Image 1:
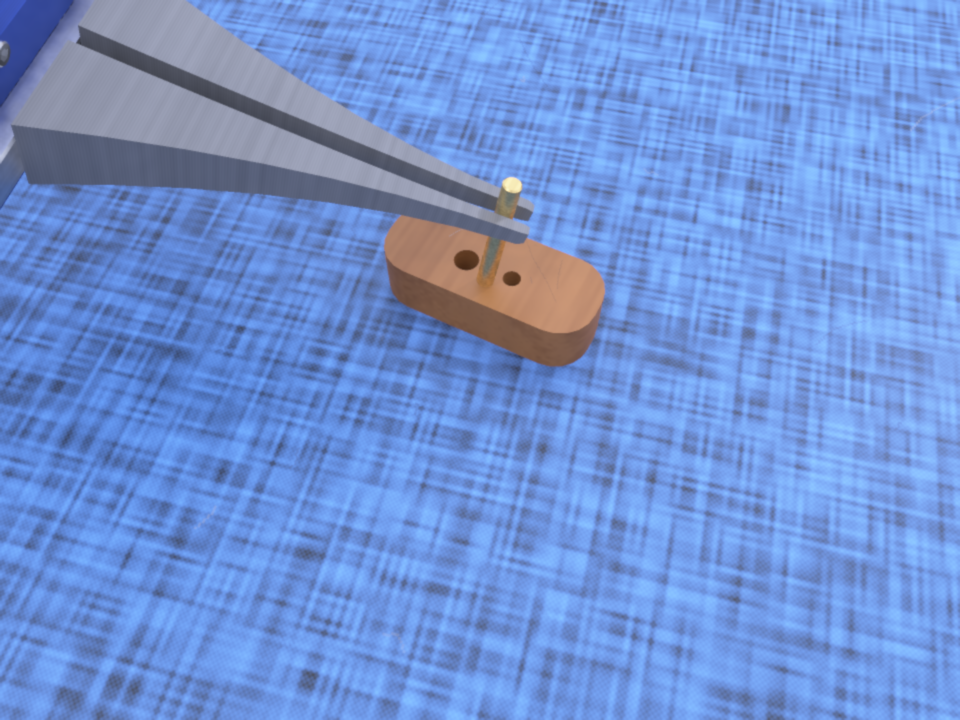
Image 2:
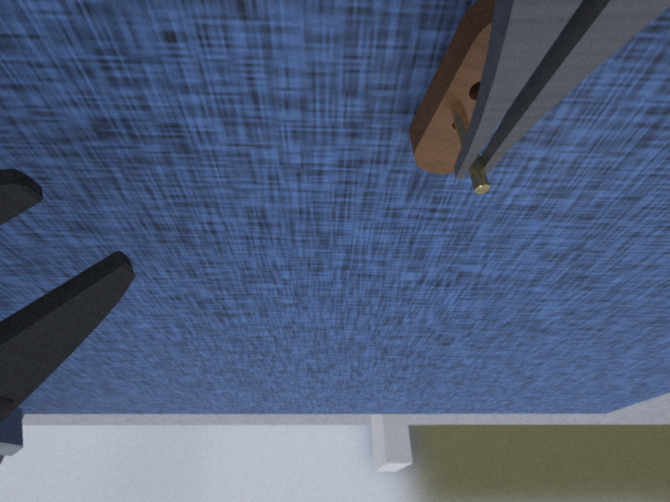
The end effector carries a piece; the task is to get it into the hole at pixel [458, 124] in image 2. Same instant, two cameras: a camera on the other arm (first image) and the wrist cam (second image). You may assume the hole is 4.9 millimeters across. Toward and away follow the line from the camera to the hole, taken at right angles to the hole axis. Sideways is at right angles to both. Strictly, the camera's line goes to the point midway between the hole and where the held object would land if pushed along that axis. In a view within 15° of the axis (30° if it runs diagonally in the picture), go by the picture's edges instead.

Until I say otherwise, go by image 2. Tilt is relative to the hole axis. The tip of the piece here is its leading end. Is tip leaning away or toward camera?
toward
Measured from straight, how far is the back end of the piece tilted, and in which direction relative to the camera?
9°, away from the camera
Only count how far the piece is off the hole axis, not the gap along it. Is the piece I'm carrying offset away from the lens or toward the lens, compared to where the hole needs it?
It's offset toward the lens.
